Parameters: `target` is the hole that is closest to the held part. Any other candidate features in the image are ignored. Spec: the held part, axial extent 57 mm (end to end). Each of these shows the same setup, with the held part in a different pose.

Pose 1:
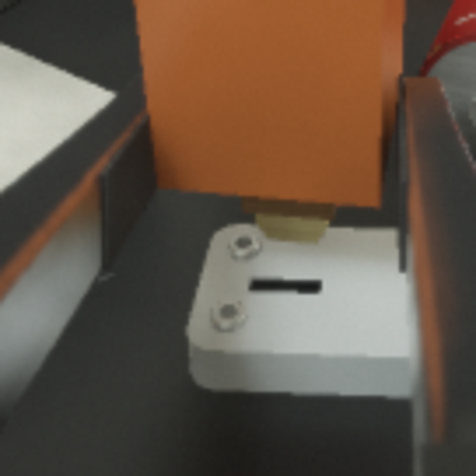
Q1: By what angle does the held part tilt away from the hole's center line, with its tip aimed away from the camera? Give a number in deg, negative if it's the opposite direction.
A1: 0

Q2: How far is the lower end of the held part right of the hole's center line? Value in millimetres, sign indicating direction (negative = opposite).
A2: +1.4

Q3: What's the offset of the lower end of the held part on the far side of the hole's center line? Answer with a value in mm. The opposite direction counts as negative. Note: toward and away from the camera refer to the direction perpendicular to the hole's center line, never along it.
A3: +3.1

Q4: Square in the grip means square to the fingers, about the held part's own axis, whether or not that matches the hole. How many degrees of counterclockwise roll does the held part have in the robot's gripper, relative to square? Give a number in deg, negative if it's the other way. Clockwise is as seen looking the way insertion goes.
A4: -6

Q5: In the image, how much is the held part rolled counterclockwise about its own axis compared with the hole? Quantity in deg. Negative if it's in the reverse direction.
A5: -5

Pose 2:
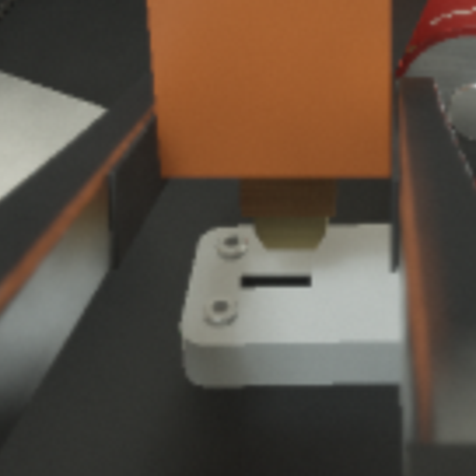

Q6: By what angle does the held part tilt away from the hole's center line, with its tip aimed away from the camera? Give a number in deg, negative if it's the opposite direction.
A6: -6

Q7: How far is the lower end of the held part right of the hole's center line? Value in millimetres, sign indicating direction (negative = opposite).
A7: +2.5

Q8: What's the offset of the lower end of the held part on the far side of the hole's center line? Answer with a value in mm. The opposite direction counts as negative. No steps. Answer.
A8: -2.1

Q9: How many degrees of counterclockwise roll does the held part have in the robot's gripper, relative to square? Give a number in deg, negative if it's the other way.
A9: 0

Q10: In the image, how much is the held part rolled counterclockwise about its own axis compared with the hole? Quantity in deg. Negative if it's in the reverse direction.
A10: -2

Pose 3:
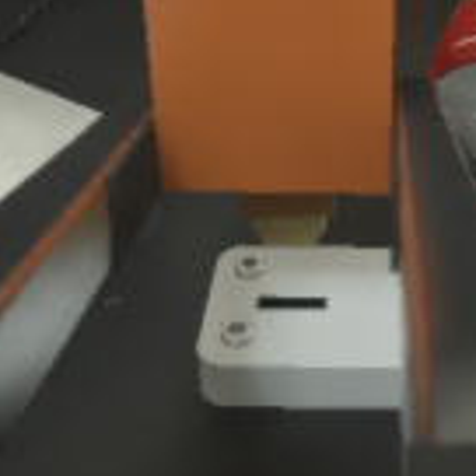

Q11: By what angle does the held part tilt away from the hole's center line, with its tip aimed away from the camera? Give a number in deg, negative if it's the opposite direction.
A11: 0

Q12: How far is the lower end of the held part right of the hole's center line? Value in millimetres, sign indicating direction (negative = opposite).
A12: 0.0

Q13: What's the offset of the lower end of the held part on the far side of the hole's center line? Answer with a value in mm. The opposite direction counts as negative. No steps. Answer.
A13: 0.0

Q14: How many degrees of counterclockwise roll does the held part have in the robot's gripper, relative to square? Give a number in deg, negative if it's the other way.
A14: 0

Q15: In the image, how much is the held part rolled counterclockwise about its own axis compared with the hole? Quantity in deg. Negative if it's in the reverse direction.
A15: 0

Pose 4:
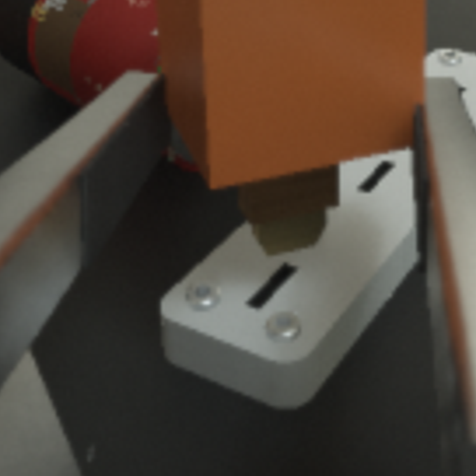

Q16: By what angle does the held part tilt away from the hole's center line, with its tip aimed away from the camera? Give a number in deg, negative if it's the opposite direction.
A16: -5

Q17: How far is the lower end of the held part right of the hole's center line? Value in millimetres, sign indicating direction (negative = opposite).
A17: +2.8

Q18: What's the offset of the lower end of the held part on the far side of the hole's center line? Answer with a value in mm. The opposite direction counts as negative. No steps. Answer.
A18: -2.0

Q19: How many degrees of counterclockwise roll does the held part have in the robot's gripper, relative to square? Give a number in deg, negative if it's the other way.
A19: +24

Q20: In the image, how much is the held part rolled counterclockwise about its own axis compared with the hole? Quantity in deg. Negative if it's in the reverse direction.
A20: -39

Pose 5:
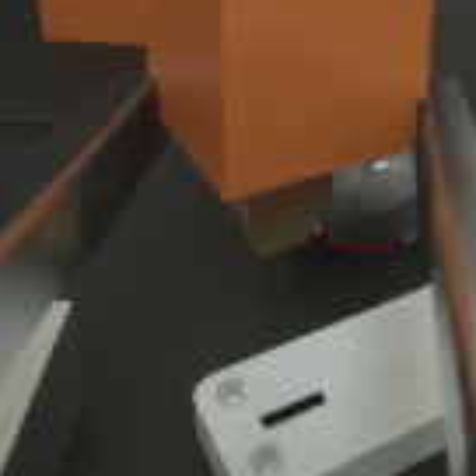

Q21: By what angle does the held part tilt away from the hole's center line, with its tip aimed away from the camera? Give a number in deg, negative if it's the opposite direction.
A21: -5

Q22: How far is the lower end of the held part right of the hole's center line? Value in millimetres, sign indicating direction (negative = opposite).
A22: -0.9

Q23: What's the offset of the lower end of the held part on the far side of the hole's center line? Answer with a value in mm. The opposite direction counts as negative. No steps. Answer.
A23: +2.5

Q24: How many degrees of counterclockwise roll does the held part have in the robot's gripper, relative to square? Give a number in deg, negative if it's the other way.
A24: +31

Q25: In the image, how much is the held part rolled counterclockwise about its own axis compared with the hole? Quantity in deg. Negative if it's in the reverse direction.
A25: +1

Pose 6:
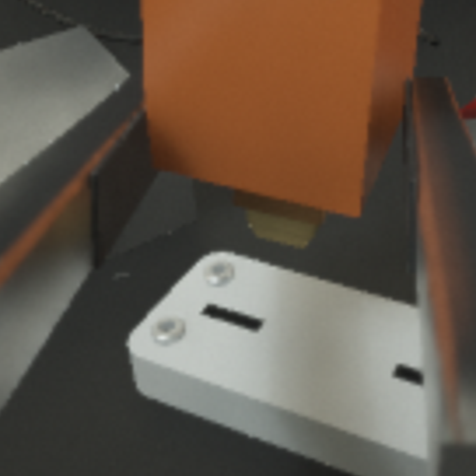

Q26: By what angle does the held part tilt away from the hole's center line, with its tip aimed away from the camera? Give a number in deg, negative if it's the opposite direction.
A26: +5

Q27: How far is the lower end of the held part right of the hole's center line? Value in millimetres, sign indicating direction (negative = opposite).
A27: +8.9

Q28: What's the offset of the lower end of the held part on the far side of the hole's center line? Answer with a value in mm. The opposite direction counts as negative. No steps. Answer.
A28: -4.0

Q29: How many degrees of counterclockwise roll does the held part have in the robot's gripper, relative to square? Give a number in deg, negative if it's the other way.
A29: -14

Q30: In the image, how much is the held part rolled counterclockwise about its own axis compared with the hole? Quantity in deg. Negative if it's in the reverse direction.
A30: +11

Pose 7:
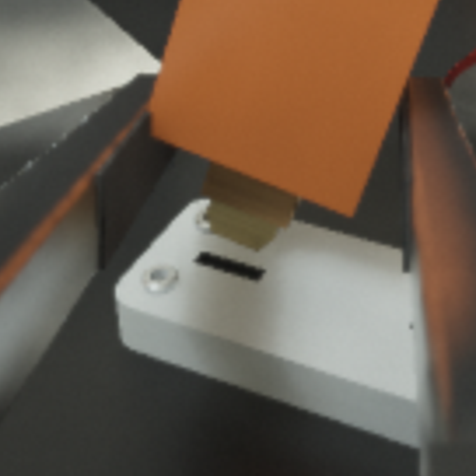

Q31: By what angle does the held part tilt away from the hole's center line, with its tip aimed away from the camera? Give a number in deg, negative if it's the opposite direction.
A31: -1

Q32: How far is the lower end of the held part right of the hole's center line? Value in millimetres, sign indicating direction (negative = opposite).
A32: +1.2

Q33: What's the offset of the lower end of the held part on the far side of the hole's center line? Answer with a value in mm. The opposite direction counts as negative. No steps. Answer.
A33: +2.1

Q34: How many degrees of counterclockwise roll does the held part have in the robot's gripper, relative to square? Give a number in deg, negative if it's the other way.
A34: -10

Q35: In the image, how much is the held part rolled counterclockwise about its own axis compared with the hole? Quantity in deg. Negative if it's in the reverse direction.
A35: +10

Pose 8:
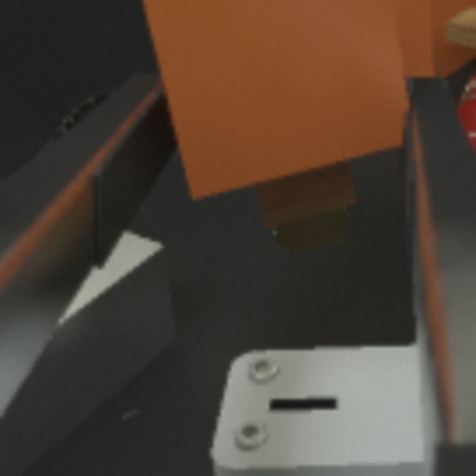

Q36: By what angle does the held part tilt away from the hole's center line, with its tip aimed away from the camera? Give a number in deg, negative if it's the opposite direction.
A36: -1

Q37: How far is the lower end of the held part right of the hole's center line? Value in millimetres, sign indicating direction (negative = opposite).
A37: +3.8

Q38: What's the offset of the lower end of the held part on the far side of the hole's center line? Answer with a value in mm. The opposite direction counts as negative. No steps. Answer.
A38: -2.9

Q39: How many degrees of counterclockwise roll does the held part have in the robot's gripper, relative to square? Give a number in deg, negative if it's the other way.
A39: +14

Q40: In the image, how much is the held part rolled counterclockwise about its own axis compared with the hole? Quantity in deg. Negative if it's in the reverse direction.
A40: +14
